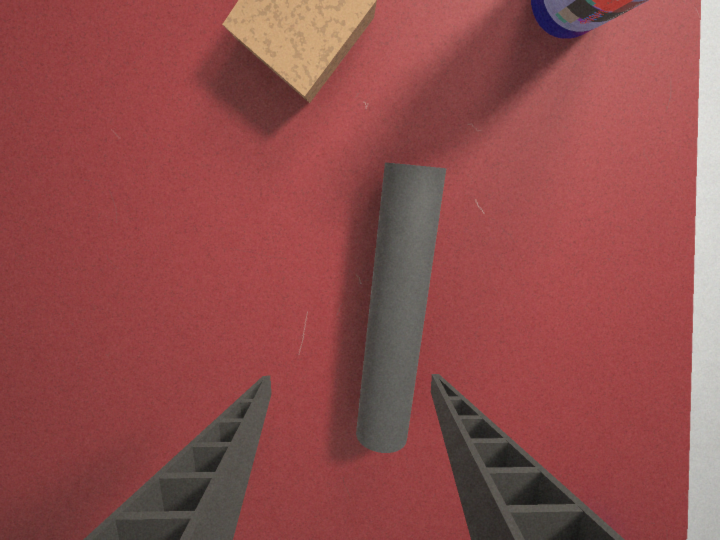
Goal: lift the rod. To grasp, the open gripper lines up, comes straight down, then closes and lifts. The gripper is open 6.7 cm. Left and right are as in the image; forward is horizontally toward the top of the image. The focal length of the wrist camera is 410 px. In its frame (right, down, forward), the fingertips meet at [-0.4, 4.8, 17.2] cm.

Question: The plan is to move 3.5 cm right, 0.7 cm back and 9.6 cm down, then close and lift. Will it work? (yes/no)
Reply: yes

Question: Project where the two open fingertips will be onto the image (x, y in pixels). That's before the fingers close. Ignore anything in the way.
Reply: [354, 315] and [456, 314]

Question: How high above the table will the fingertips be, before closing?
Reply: 1.9 cm

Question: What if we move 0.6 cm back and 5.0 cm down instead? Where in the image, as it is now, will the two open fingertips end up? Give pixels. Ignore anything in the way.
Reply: [288, 345] and [413, 343]

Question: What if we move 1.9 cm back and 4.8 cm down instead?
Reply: [289, 369] and [412, 368]

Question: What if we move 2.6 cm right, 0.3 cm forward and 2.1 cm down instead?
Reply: [336, 354] and [478, 353]

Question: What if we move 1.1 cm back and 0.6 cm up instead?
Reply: [269, 417] and [432, 415]

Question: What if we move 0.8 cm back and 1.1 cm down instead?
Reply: [276, 388] and [425, 386]

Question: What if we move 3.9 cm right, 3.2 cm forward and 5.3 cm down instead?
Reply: [361, 274] and [489, 273]

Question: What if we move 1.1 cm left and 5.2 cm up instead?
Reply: [198, 480] and [426, 477]

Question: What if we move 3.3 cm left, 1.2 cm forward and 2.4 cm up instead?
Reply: [162, 391] and [353, 389]
